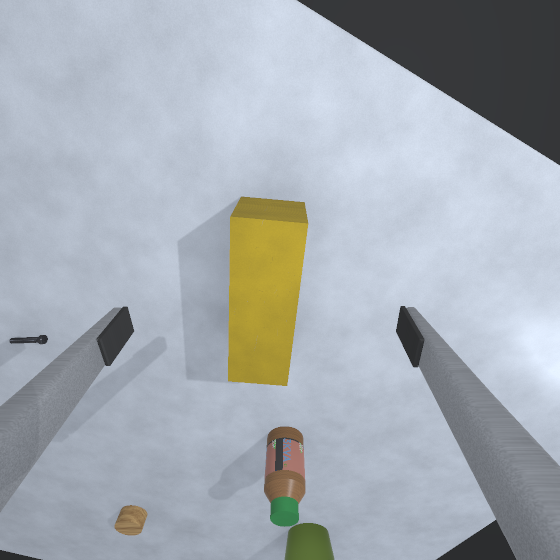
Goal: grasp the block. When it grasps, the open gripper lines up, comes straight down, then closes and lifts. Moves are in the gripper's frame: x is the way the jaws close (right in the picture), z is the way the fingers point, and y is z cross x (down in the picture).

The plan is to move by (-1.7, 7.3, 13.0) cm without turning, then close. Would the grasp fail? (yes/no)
no

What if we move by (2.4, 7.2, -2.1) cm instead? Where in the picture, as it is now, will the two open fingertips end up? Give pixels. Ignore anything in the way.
(202, 484) and (443, 487)

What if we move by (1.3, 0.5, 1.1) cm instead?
(175, 314) and (418, 313)
